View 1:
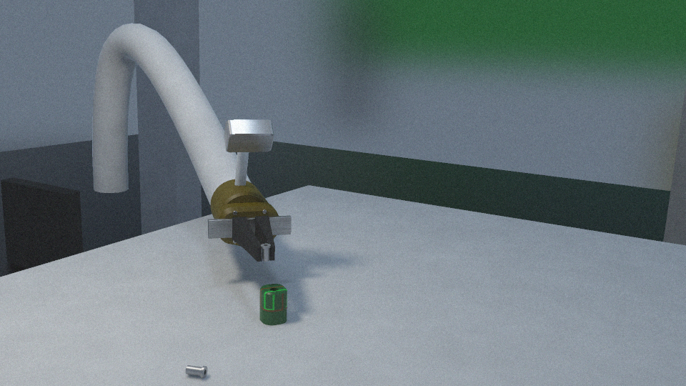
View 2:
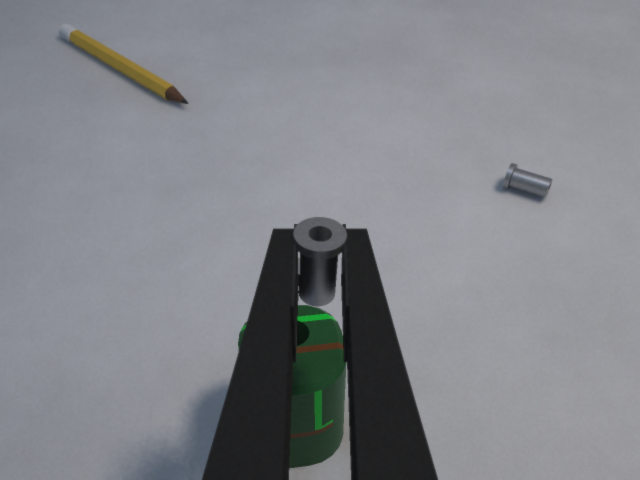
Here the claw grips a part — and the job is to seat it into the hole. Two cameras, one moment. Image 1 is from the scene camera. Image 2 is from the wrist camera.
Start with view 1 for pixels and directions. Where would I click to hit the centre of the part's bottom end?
(266, 260)
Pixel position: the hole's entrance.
(274, 289)
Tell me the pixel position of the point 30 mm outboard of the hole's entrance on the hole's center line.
(274, 261)
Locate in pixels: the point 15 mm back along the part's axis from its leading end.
(265, 246)
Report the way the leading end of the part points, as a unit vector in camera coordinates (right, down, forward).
[0.00, 0.97, 0.26]
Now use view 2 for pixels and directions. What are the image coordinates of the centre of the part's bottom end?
(316, 293)
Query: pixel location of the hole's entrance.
(292, 333)
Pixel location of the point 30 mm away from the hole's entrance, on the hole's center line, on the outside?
(288, 244)
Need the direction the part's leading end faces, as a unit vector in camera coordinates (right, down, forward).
[-0.04, 0.75, 0.66]
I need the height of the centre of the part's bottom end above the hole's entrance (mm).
27.6 mm
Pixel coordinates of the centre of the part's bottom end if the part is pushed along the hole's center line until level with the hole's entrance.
(317, 373)
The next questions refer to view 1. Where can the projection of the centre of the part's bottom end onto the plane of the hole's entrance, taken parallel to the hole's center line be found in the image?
(265, 285)
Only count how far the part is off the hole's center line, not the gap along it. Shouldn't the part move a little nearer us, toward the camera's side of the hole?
Yes
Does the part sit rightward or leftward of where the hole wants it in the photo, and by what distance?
Leftward, 8.5 mm
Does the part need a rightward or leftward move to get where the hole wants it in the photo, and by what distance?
Rightward, 8.5 mm
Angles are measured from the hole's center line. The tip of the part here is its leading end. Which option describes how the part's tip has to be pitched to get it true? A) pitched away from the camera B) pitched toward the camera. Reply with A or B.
B
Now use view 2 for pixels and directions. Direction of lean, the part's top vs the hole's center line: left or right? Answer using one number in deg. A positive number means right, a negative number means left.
2
